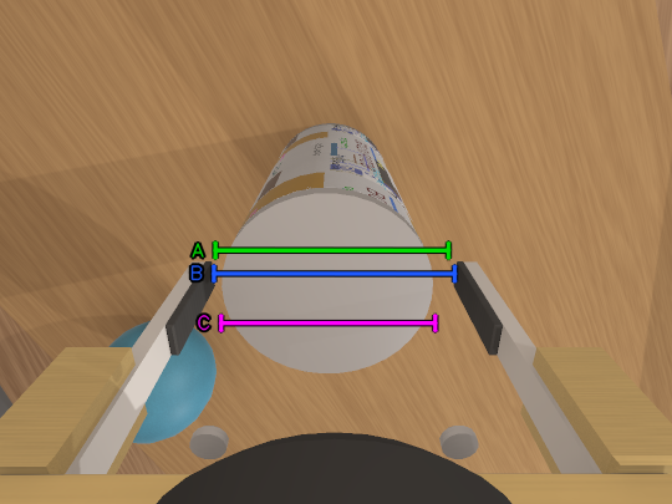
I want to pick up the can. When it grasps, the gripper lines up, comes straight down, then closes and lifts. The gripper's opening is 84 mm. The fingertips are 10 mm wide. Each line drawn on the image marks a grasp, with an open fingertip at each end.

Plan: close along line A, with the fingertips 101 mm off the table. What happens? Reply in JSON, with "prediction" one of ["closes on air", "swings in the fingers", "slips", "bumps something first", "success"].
{"prediction": "success"}
